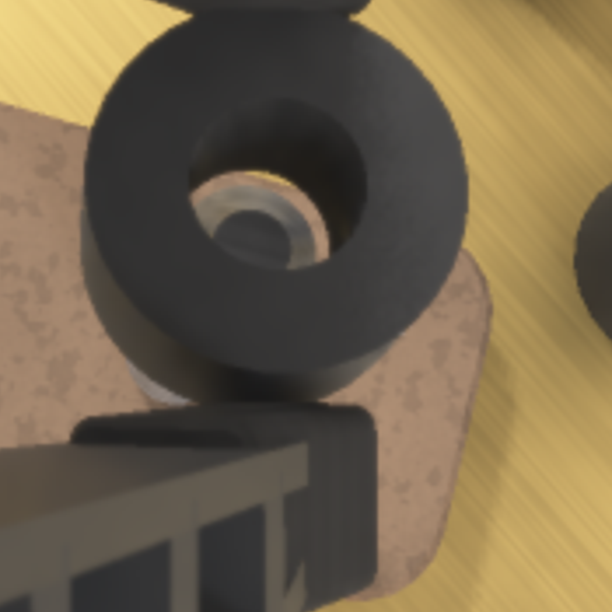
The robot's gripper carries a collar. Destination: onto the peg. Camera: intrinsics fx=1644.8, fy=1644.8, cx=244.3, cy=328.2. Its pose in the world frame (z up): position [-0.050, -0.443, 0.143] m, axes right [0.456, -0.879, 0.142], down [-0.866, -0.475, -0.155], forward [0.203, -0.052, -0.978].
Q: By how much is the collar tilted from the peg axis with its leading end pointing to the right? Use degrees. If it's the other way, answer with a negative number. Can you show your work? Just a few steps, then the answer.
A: Leading end at (250, 246)
10 mm back along its center line: (273, 194)
If it were straight, that would be at (278, 207)
The difference has a component of 4.8 px to the left
At about 18.97 px/mm, that's 4.8 / 18.97 = 0.3 mm
Its back end leans asin(0.3 / 10) = 2° that way, so its leading end points to the right
=> 2

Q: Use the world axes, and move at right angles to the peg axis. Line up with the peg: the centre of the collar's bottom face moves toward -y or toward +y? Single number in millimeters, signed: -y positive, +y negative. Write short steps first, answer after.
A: Move to the right ≈ 0.2 mm, along [0.46, -0.89, 0.00]
Move toward the bottom of the picture ≈ 0.0 mm, along [-0.89, -0.46, 0.00]
y: 0.2 × -0.89 + 0.0 × -0.46 = -0.2 mm
=> 0.2

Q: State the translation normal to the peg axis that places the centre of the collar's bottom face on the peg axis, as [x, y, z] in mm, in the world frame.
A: [0.1, -0.1, 0.0]

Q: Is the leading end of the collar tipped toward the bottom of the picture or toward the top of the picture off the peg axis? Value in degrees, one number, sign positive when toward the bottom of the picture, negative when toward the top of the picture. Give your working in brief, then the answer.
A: Leading end at (250, 246)
10 mm back along its center line: (273, 194)
If it were straight, that would be at (278, 207)
The difference has a component of 12.3 px toward the top of the picture
At about 18.73 px/mm, that's 12.3 / 18.73 = 0.7 mm
Its back end leans asin(0.7 / 10) = 4° that way, so its leading end points toward the bottom of the picture
=> 4

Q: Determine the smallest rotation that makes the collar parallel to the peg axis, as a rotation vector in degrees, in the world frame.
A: [3, -3, 0]

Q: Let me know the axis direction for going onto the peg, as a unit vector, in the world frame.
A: [0.00, 0.00, -1.00]
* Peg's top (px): (251, 249)
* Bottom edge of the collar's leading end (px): (251, 414)
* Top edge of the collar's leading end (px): (249, 86)
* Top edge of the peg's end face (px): (251, 209)
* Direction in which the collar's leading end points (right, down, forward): [-0.12, 0.22, 0.97]

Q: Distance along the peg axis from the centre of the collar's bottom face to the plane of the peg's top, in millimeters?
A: Hard to tell from nearly end-on: roughly 0 to 10 mm. A look from the side would settle it.
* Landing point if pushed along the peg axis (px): (248, 249)
